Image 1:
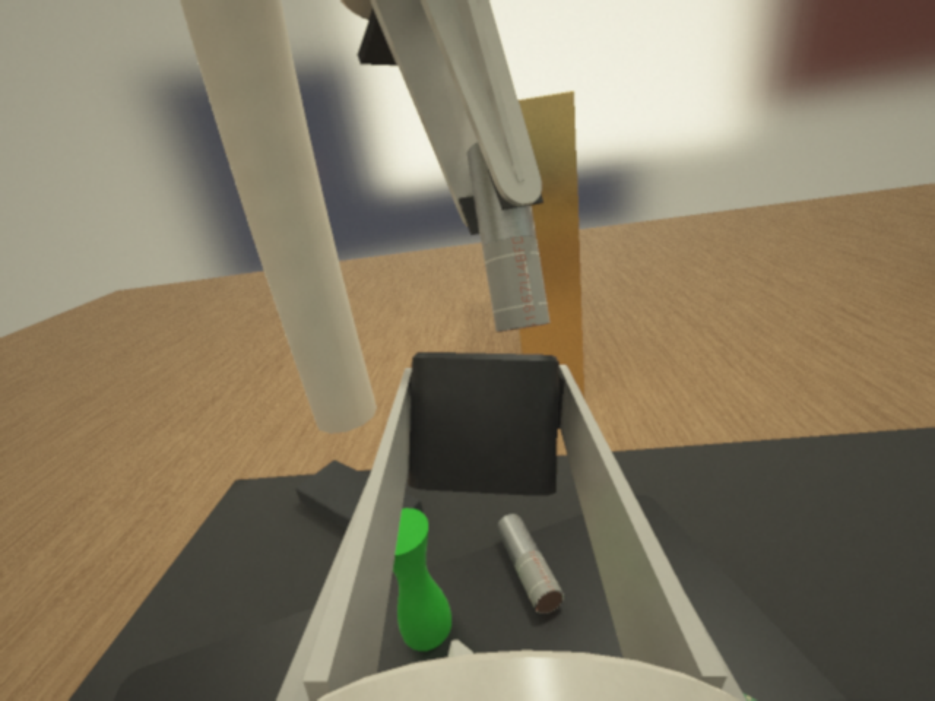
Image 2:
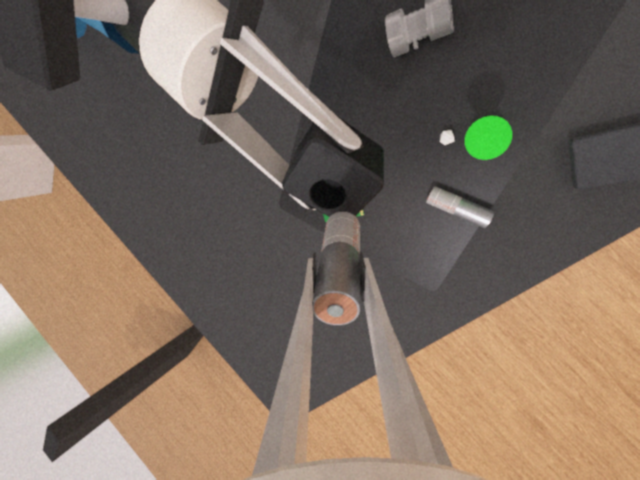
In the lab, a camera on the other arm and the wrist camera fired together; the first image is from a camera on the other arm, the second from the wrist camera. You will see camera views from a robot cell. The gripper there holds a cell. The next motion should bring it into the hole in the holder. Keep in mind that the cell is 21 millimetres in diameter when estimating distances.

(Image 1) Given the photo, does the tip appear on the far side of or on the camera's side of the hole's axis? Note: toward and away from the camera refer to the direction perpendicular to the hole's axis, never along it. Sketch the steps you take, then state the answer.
Image 1: tip at (522, 328), hole at (506, 355)
Image 2: tip at (342, 226), hole at (327, 195)
Let g be the gap along the axis, d the offset away from image 1's camera, and s the offset to the right in image 1
s ≈ 5.8 mm
In image 1 it looks 10.8 mm out along the axis: 1.0 g - 0.02 d = 10.8
In image 2 it looks 13.5 mm across the axis (right is positive): 0.92 d - 0.4 s = 13.5
Solving: g = 11.1 mm, d = 17.2 mm
Answer: far side
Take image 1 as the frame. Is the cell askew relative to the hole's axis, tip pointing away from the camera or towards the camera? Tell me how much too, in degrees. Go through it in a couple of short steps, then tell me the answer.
Tip at (522, 328)
30 mm back along its center line: (510, 251)
If it were straight, that would be at (524, 251)
The difference has a component of 1.4 px towards the camera
At about 0.67 px/mm, that's 1.4 / 0.67 = 2.1 mm
Its rear end leans asin(2.1 / 30) = 4° that way, so its tip points away from the camera
Answer: 4° away
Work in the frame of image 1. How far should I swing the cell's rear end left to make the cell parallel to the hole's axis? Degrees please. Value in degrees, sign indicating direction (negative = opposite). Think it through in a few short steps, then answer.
Tip at (522, 328)
30 mm back along its center line: (510, 251)
If it were straight, that would be at (524, 251)
The difference has a component of 14.3 px left
At about 2.6 px/mm, that's 14.3 / 2.6 = 5.5 mm
Its rear end leans asin(5.5 / 30) = 11° that way, so its tip points right
Answer: -11
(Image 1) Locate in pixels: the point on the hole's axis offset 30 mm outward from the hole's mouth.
(508, 270)
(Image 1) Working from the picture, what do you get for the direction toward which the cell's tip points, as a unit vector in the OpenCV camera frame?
[0.16, 0.99, 0.02]
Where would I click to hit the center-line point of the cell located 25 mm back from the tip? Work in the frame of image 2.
(340, 249)
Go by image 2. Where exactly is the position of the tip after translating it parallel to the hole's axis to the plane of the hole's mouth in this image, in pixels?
(344, 214)
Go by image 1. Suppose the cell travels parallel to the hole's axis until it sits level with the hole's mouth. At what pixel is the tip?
(522, 357)
